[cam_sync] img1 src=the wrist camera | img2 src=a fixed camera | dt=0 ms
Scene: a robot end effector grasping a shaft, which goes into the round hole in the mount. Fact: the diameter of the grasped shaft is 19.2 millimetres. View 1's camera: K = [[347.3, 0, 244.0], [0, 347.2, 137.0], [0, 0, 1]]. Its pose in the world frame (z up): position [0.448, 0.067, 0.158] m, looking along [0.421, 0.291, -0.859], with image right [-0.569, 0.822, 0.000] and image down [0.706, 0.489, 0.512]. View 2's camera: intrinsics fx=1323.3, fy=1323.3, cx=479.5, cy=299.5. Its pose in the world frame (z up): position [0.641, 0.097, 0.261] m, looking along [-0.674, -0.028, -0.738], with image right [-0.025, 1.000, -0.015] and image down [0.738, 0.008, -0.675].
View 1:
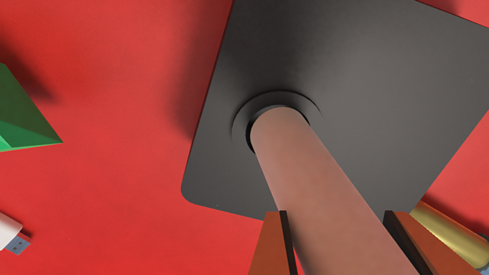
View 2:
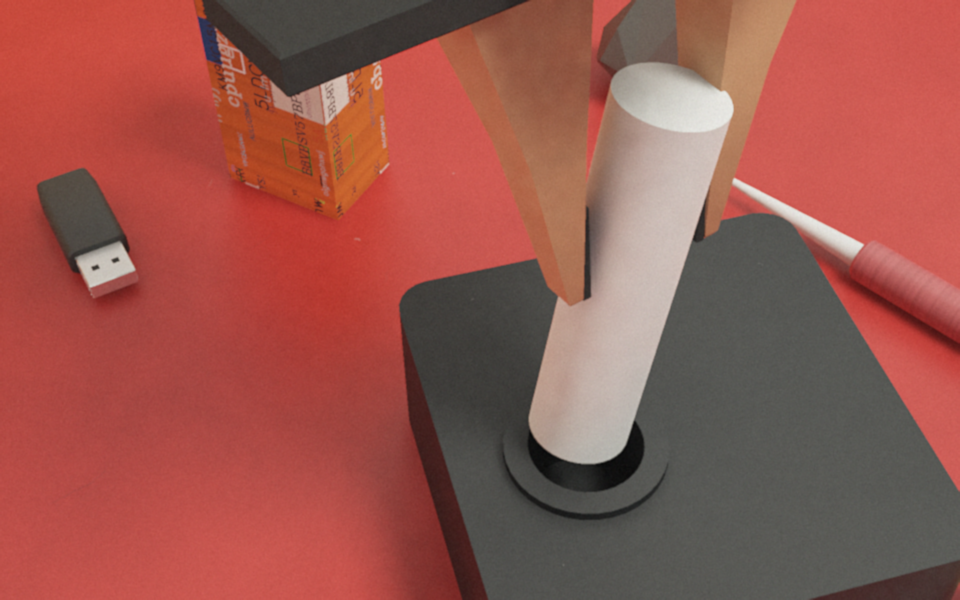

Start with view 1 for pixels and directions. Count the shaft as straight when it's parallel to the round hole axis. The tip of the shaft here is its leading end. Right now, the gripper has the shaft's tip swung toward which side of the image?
Left
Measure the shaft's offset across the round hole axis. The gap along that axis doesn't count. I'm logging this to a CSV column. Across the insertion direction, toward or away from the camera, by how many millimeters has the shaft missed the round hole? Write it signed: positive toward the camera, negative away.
2.3
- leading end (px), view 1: (278, 133)
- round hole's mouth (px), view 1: (278, 134)
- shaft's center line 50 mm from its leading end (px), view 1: (344, 251)
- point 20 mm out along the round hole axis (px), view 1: (283, 169)
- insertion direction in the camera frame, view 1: [0.00, -0.51, 0.86]
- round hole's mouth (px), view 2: (585, 443)
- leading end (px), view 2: (578, 425)
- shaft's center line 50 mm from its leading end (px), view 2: (636, 220)
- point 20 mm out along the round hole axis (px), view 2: (590, 377)
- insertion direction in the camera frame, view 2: [0.02, 0.67, 0.74]
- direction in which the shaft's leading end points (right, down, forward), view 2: [-0.14, 0.74, 0.65]
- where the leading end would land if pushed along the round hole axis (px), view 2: (577, 435)
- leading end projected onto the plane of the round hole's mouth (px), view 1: (277, 128)
